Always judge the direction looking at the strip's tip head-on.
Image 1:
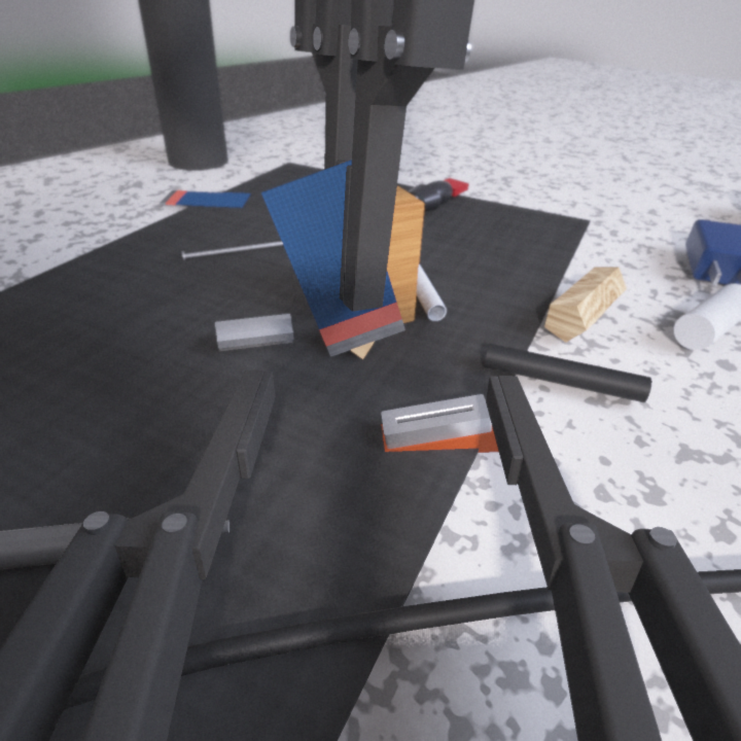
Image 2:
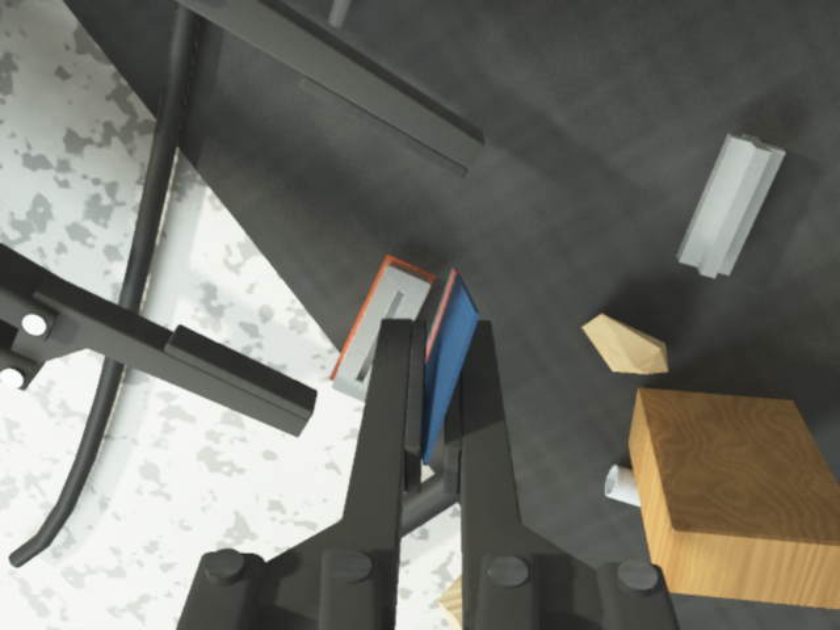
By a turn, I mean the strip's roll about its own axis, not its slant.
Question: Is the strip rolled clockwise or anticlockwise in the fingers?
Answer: anticlockwise
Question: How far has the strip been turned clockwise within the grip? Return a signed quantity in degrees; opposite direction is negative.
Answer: -17
